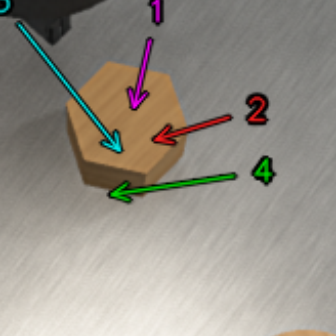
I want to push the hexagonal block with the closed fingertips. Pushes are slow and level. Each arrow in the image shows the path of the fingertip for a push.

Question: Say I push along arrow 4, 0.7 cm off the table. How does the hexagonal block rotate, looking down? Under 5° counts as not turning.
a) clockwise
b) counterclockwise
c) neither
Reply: a
